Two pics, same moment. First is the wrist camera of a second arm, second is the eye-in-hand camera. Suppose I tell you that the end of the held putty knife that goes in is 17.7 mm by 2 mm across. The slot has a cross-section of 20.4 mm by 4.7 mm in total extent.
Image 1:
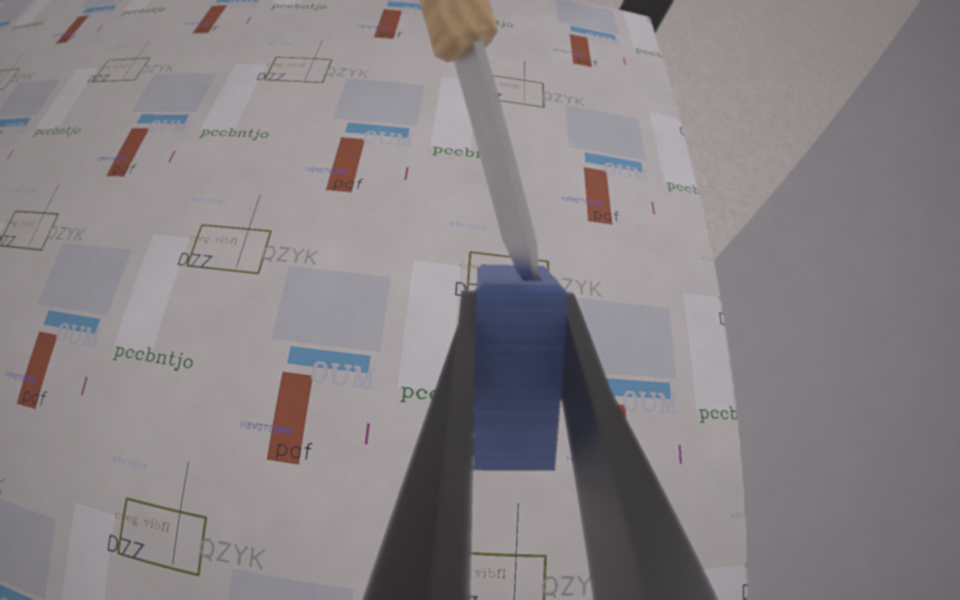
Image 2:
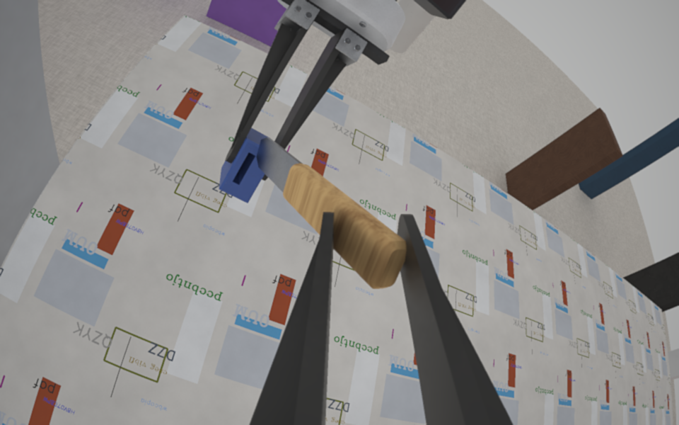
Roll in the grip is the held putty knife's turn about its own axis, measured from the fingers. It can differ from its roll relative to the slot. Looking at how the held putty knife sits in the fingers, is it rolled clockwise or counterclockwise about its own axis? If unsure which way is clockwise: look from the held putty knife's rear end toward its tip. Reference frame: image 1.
clockwise
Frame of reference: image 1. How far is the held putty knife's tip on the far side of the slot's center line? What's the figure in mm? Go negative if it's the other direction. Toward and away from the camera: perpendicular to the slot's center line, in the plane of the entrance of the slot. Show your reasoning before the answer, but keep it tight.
Image 1: tip at (527, 277), slot at (528, 274)
Image 2: tip at (259, 148), slot at (243, 168)
Let g be the gap along the axis, d the offset away from image 1's camera, and s the offset to the right in image 1
s ≈ -0.2 mm
In image 1 it looks -0.6 mm out along the axis: 0.99 g + 0.15 d = -0.6
In image 2 it looks -11.1 mm out along the axis: 0.29 g + 0.76 d - 0.59 s = -11.1
Solving: g = 1.7 mm, d = -15.4 mm
Answer: -15.4
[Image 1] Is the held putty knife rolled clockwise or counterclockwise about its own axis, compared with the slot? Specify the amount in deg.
15° counterclockwise
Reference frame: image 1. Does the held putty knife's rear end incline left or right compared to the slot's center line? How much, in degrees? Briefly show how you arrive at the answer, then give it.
Tip at (527, 277)
50 mm back along its center line: (468, 54)
If it were straight, that would be at (532, 51)
The difference has a component of 63.3 px left
At about 4.68 px/mm, that's 63.3 / 4.68 = 13.5 mm
Its rear end leans asin(13.5 / 50) = 16° that way, so its tip points right
Answer: 16° left
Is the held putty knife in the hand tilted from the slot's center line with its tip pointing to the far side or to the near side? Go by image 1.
far side
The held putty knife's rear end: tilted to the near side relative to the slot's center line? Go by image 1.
yes
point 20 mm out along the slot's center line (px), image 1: (531, 193)
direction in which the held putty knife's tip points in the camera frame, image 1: [0.26, 0.93, 0.26]
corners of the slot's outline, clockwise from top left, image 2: (248, 152), (255, 155), (239, 185), (232, 181)
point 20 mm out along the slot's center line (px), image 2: (244, 179)
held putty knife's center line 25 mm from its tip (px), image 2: (275, 162)
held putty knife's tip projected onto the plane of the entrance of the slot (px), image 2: (259, 147)
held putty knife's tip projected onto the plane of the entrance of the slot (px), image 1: (527, 284)
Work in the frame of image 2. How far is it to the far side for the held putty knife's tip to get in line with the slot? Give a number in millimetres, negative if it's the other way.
11.3
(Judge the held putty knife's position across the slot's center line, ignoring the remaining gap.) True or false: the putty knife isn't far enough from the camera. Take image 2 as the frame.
True
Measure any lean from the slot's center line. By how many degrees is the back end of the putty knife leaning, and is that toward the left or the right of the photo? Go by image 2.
15°, toward the right.
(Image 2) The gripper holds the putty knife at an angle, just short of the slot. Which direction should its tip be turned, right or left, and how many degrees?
Right, 15 degrees
